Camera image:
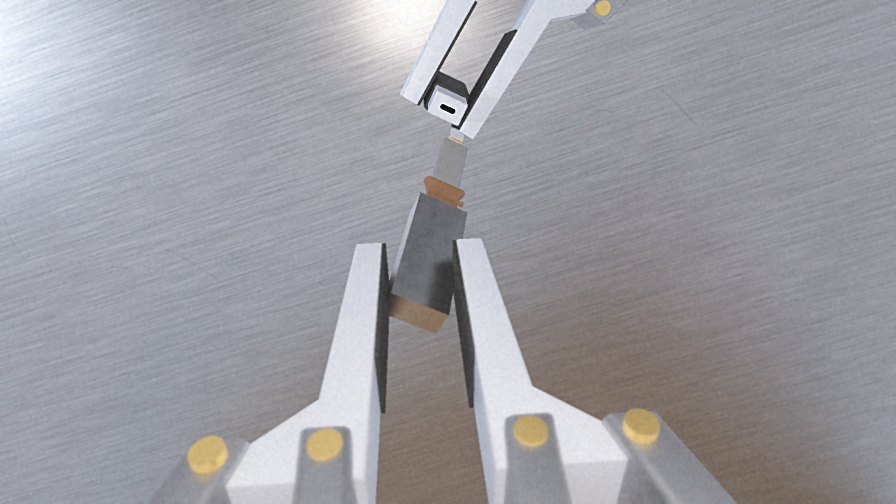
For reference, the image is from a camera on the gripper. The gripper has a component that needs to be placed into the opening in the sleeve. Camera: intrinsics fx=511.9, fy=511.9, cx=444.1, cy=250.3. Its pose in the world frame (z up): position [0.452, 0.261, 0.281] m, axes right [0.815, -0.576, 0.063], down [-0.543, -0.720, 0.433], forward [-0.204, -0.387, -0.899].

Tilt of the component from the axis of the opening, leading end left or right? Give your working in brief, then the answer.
Leading end at (457, 131)
50 mm back along its center line: (432, 237)
If it were straight, that would be at (470, 196)
The difference has a component of 45.4 px left
At about 4.12 px/mm, that's 45.4 / 4.12 = 11.0 mm
Its tail end leans asin(11.0 / 50) = 13° that way, so its leading end points right
=> right
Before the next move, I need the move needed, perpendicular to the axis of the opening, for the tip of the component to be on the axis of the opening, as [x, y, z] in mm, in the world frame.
[0.8, 6.1, 0.3]
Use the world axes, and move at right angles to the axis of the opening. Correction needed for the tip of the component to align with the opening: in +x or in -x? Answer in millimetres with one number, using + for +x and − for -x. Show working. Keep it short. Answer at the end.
Move right ≈ -1.8 mm, along [0.91, -0.42, 0.04]
Move away from the camera ≈ -5.9 mm, along [-0.41, -0.91, -0.07]
x: -1.8 × 0.91 + -5.9 × -0.41 = 0.8 mm
=> +0.8
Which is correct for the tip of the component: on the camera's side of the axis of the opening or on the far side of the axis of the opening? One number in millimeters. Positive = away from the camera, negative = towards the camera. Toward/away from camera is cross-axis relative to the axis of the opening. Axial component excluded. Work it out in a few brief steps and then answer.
Leading end at (457, 131), opening at (447, 109)
Gap along the axis ≈ 7.0 mm
Pushed straight in, it lands at (456, 125)
Its miss has a component of 17.9 px away from the camera
Scale that way ≈ 3.02 px/mm
Offset = 17.9 / 3.02 = 5.9 mm
=> +5.9
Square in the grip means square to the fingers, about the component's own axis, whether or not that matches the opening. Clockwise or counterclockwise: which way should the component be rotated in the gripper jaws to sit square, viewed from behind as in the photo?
Counterclockwise
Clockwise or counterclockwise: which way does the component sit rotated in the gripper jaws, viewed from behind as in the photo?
Clockwise
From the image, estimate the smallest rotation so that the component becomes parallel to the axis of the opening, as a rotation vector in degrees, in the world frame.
[-6, 17, 0]
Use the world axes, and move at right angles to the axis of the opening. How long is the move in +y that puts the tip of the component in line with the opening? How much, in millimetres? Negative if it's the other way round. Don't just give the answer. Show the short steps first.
Move right ≈ -1.8 mm, along [0.91, -0.42, 0.04]
Move away from the camera ≈ -5.9 mm, along [-0.41, -0.91, -0.07]
y: -1.8 × -0.42 + -5.9 × -0.91 = 6.1 mm
=> +6.1
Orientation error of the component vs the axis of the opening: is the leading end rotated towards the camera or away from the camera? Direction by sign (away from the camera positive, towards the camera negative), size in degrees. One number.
-12
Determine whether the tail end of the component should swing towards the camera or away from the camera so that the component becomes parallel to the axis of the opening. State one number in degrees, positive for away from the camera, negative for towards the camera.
-12
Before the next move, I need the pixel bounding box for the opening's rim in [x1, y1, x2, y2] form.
[440, 103, 455, 114]
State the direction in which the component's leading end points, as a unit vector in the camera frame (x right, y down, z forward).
[0.14, -0.69, 0.71]
